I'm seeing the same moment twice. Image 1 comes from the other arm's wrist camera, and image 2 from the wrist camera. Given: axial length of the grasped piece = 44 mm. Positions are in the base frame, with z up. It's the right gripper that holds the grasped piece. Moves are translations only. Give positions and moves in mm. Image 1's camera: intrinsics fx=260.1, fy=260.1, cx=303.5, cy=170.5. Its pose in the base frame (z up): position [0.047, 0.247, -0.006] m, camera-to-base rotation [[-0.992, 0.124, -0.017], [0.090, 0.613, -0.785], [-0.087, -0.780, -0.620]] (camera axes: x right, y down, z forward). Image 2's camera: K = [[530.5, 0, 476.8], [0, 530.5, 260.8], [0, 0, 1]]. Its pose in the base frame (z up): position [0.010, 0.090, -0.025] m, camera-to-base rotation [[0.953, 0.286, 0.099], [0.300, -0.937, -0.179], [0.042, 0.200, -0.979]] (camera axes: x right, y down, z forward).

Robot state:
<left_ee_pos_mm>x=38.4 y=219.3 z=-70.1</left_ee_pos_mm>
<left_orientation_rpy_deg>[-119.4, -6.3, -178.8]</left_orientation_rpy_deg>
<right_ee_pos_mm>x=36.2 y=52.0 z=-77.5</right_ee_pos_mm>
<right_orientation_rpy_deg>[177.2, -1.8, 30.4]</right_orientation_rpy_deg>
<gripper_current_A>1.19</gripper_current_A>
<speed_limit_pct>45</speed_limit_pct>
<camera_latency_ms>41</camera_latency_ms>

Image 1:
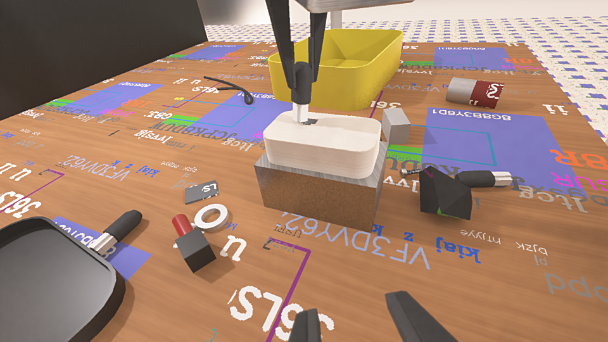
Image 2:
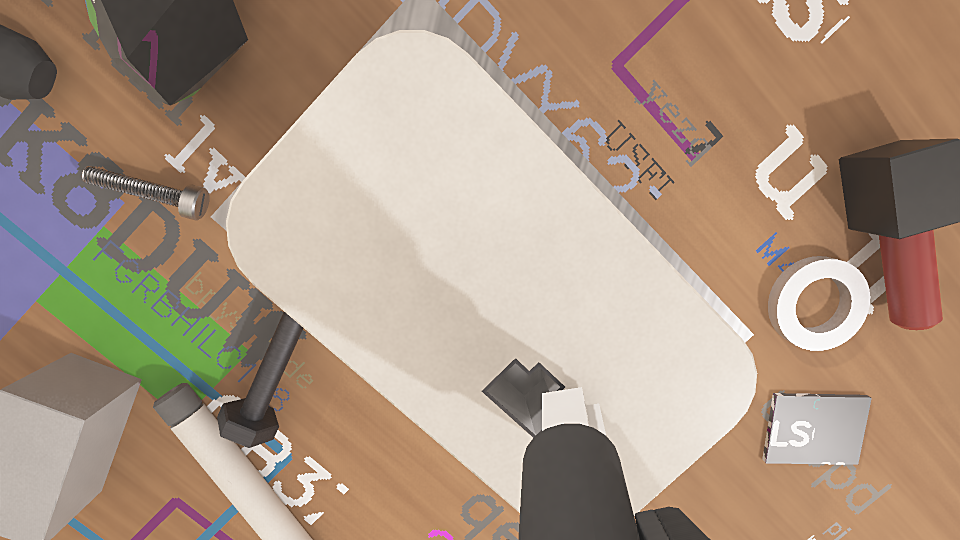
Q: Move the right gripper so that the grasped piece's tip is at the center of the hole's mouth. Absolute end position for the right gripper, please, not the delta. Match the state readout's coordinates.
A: x=28.7 y=52.7 z=-79.7
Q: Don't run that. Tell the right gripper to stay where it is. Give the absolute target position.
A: x=36.2 y=52.0 z=-77.5
